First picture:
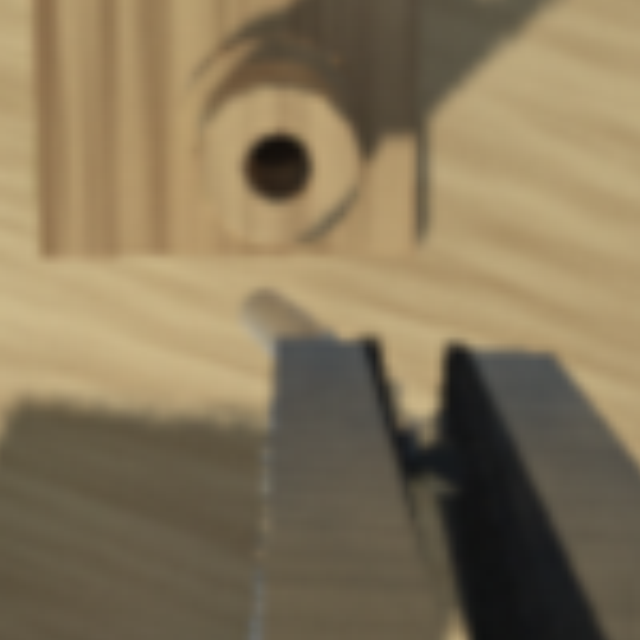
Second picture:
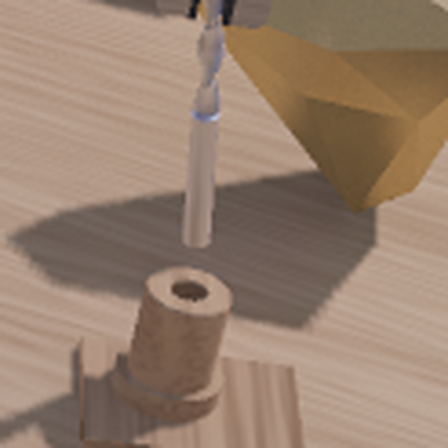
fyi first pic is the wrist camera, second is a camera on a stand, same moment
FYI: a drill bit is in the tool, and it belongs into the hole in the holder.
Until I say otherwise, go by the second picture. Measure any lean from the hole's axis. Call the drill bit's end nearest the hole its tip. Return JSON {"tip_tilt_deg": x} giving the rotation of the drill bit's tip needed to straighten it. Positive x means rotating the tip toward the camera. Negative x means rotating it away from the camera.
{"tip_tilt_deg": 8}
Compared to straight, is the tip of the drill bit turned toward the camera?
No
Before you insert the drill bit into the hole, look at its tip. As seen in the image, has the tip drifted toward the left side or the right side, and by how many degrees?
The right side, 7 degrees
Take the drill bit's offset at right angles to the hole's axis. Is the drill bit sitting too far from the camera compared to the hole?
Yes
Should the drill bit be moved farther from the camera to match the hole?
No
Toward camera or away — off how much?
13.4 mm away from the camera.
